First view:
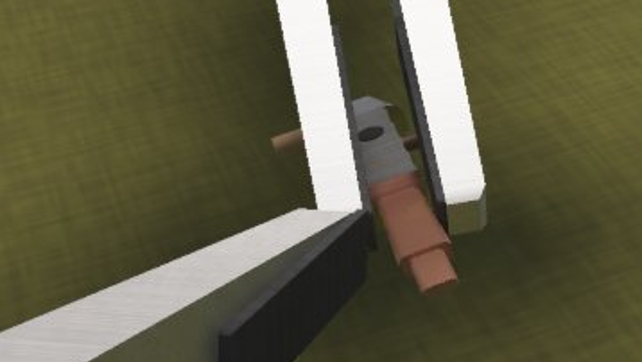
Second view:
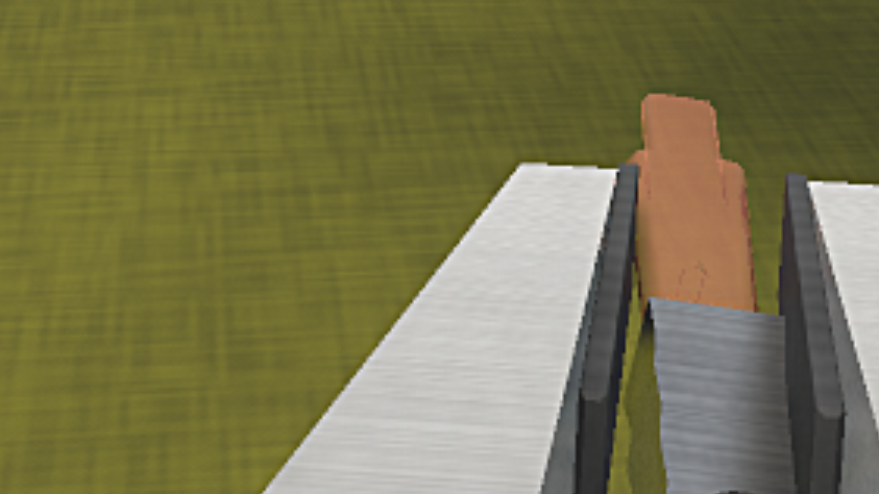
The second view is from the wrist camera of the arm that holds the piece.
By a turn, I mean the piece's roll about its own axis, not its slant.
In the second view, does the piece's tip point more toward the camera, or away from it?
away
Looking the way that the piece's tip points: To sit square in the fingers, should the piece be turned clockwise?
no
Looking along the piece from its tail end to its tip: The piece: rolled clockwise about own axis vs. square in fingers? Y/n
yes
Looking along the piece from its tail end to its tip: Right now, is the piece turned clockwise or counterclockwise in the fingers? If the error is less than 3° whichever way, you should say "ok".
clockwise
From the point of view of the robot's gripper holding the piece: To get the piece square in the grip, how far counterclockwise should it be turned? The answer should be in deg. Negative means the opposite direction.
9
